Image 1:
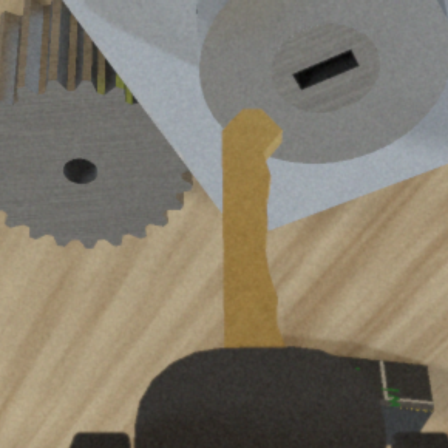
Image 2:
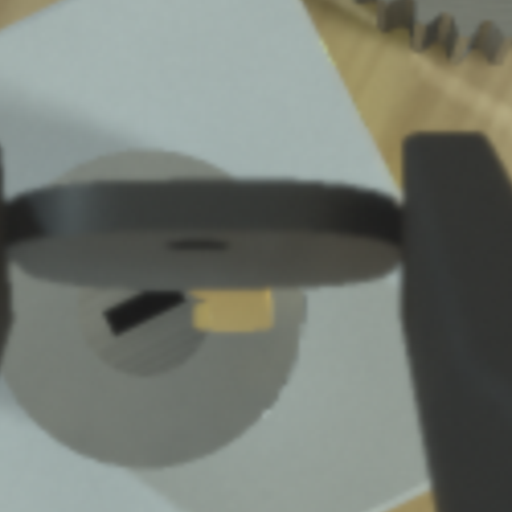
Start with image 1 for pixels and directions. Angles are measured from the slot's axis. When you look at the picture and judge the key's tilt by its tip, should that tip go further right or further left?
The tip should go further left.
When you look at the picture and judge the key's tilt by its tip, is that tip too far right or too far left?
The tip is too far right.
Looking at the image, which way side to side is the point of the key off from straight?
Right
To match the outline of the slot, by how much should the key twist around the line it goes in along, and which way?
Anticlockwise, 26°.
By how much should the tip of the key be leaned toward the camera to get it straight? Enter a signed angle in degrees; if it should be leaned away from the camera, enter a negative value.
-7°
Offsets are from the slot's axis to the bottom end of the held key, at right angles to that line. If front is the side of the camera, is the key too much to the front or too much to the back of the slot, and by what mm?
Too much to the front, 2.2 mm.
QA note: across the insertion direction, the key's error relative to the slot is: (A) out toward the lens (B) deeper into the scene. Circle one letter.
A
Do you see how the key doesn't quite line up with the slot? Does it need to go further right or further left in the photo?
It needs to go further right.
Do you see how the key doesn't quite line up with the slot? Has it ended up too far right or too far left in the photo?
It's ended up too far left.
